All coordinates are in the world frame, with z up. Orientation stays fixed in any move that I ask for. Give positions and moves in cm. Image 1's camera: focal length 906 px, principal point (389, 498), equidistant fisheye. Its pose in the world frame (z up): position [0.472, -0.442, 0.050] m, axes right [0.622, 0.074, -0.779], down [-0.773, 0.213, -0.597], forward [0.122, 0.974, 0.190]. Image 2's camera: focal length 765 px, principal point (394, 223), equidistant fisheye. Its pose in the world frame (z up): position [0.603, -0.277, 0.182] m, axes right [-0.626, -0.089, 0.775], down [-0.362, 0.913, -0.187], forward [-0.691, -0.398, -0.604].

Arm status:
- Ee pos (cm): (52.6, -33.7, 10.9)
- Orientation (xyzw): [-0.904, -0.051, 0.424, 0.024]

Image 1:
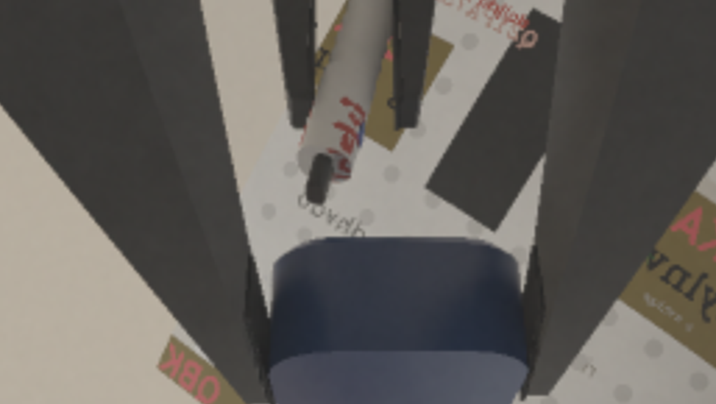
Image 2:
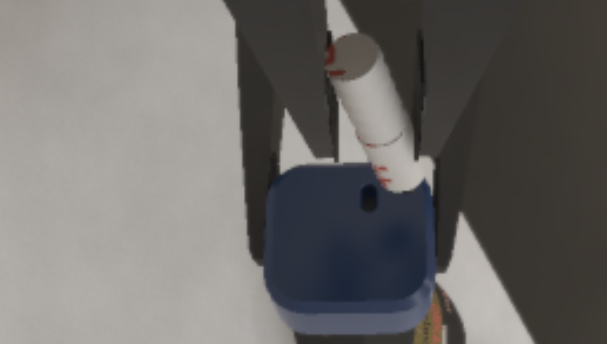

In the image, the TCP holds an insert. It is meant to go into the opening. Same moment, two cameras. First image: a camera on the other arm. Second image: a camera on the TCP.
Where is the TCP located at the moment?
(52.6, -33.7, 10.9)

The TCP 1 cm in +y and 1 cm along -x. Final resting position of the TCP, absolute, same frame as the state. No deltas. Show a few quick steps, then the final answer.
Now at (52.6, -33.7, 10.9)
Move by (-1.0, 1.0, 0.0)
x: 52.6 - 1.0 = 51.6
y: -33.7 + 1.0 = -32.7
z: 10.9 + 0.0 = 10.9
Answer: (51.6, -32.7, 10.9)

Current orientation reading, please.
[-0.904, -0.051, 0.424, 0.024]
